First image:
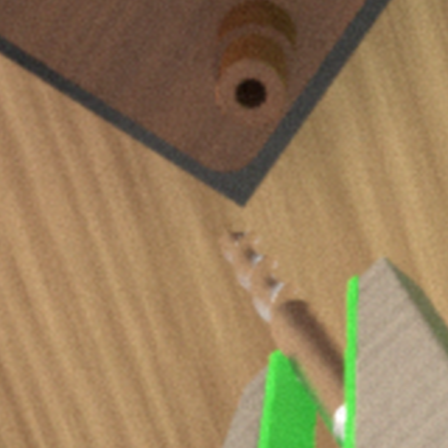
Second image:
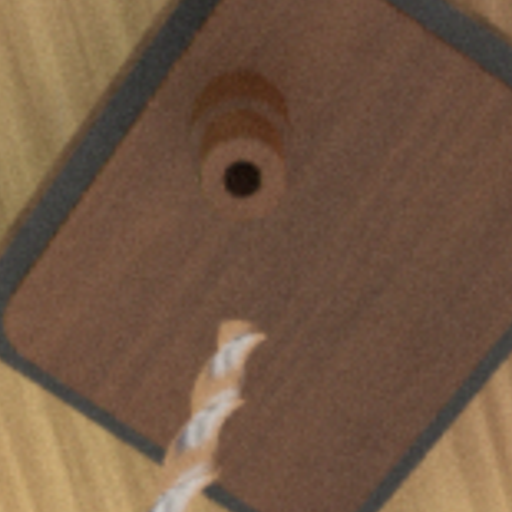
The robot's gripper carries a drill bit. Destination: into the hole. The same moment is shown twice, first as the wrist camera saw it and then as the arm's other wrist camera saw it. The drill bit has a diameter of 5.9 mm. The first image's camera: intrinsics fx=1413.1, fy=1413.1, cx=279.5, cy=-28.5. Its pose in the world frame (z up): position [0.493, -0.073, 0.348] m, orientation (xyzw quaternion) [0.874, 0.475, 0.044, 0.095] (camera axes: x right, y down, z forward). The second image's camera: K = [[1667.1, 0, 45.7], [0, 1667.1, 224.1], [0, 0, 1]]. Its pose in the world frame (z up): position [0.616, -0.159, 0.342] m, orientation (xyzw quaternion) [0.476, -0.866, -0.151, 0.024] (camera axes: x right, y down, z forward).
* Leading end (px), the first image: (238, 240)
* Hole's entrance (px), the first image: (251, 94)
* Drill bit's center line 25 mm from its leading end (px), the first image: (267, 283)
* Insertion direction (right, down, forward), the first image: [0.01, -0.21, 0.98]
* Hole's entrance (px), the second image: (242, 179)
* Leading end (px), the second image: (244, 331)
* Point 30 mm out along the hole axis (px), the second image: (244, 234)
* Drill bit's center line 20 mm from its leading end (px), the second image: (209, 420)
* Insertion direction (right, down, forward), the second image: [0.10, -0.28, 0.95]
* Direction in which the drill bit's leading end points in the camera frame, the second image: [0.29, -0.43, 0.85]
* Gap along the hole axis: 0.0716 m
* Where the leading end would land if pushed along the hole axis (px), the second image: (239, 176)
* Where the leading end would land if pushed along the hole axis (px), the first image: (253, 96)
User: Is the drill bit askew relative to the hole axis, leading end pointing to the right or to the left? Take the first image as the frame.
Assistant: Left
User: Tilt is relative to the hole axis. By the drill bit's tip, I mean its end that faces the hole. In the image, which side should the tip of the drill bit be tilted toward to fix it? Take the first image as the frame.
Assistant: Right
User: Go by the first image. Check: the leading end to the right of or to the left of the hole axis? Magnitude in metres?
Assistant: 0.0006 m right
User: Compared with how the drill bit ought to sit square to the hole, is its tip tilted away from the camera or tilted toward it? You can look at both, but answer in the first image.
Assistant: Away from the camera
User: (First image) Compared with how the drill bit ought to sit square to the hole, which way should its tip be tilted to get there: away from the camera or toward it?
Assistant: Toward it
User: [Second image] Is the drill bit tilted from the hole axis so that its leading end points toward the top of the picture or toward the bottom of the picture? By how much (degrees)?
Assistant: 10° up
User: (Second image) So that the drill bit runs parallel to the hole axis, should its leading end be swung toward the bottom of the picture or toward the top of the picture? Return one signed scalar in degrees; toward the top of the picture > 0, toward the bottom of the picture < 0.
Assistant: -10
